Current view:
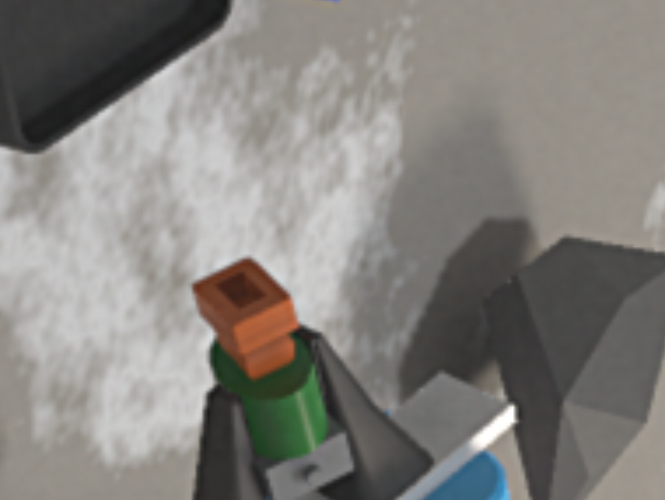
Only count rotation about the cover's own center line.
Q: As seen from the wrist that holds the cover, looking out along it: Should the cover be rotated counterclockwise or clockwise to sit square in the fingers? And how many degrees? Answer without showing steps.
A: 18° clockwise
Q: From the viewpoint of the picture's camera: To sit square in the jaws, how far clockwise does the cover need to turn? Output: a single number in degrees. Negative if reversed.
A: -18
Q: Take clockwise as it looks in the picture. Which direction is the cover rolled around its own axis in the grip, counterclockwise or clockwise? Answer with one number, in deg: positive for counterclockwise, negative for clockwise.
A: -18
